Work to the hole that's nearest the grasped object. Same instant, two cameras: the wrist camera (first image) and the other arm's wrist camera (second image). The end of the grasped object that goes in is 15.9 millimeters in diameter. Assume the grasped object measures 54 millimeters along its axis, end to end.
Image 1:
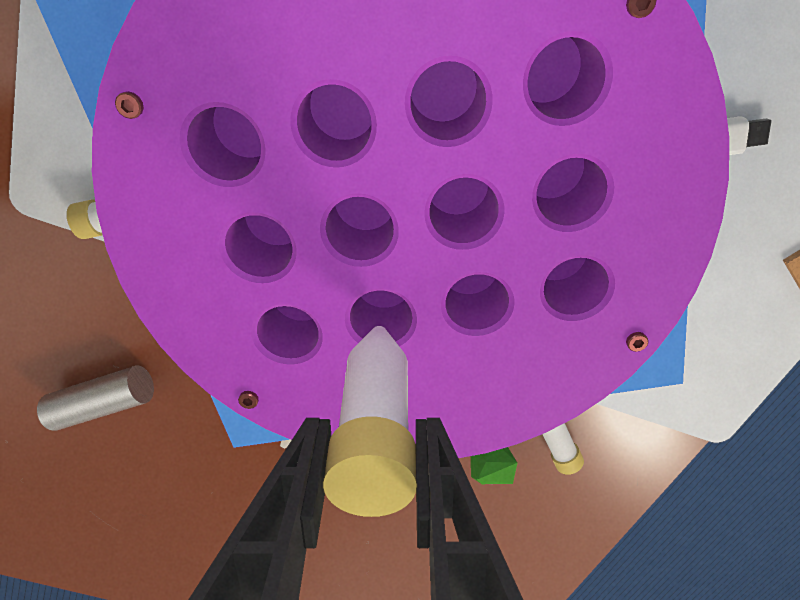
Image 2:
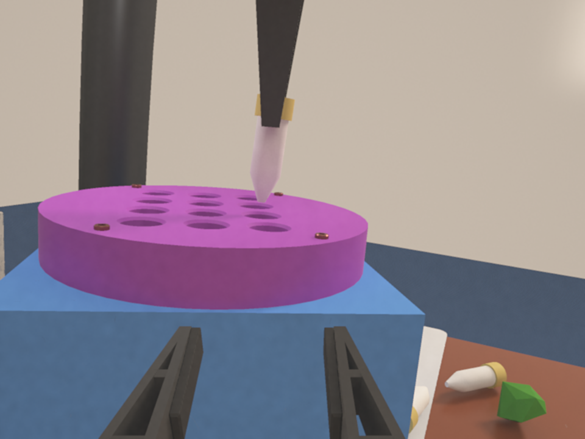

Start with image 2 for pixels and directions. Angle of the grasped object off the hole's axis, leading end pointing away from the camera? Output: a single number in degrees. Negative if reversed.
0

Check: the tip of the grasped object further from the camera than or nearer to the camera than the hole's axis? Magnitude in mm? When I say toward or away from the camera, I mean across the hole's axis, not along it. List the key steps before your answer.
Image 2: leading end at [261, 201], hole at [261, 215]
Image 1: leading end at [379, 331], hole at [380, 320]
Let g be the gap along the axis, d the offset away from image 2's camera, and s the offset to the right in image 2
s ≈ -0.5 mm
In image 2 it looks 6.9 mm out along the axis: 0.98 g + 0.18 d = 6.9
In image 1 it looks -0.2 mm across the axis (right is positive): 0.99 d + 0.13 s = -0.2
Solving: g = 7.1 mm, d = -0.1 mm
=> nearer, 0.1 mm

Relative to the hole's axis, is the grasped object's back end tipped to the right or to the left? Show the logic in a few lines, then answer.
Leading end at [261, 201]
30 mm back along its center line: [269, 144]
If it were straight, that would be at [265, 144]
The difference has a component of 4.0 px to the right
At about 1.96 px/mm, that's 4.0 / 1.96 = 2.0 mm
Its back end leans asin(2.0 / 30) = 4° that way, so its leading end points to the left
=> right
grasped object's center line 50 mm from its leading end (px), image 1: [371, 472]
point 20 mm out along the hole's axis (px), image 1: [377, 359]
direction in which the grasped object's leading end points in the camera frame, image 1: [-0.01, -0.54, 0.84]
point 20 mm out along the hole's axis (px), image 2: [264, 177]
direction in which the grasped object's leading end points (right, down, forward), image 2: [-0.15, 0.97, 0.18]
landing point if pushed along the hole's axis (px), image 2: [260, 215]
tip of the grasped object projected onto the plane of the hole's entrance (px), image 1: [380, 318]

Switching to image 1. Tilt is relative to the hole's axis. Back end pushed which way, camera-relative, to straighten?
Toward the camera.

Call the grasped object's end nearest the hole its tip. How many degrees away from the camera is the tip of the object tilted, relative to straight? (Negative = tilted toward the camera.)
-4°
